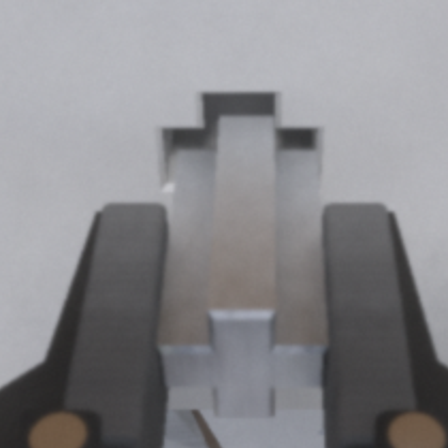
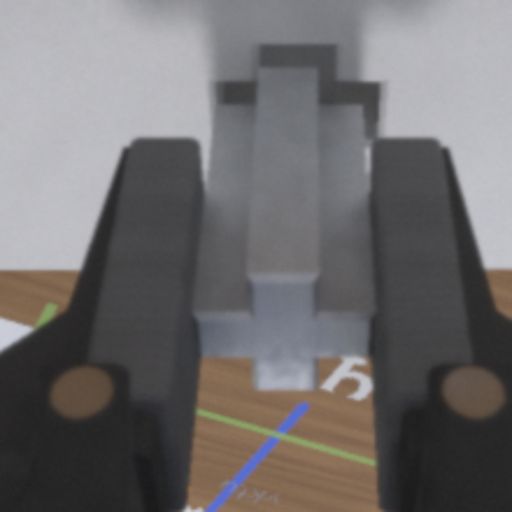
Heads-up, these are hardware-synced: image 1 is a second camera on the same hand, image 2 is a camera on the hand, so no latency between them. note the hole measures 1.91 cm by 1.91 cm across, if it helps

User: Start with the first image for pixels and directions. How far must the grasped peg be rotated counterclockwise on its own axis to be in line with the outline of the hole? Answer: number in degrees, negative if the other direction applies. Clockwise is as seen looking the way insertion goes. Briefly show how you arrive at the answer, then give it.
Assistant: Across its tip, its midline runs from (185, 168) to (310, 168)
Matched to the hole, that would run from (185, 168) to (310, 168)
So it's rolled about 0°
Final answer: 0
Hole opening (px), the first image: (240, 160)
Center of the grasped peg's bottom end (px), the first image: (247, 168)
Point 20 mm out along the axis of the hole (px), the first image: (236, 273)
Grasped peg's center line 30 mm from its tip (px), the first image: (243, 357)
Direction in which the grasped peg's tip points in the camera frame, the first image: [0.00, -0.69, 0.73]
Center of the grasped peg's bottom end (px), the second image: (289, 123)
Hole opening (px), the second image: (298, 114)
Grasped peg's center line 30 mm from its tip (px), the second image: (284, 324)
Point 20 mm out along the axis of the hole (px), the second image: (296, 237)
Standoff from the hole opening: 1.6 mm
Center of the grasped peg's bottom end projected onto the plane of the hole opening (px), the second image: (289, 114)
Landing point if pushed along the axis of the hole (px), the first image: (248, 160)
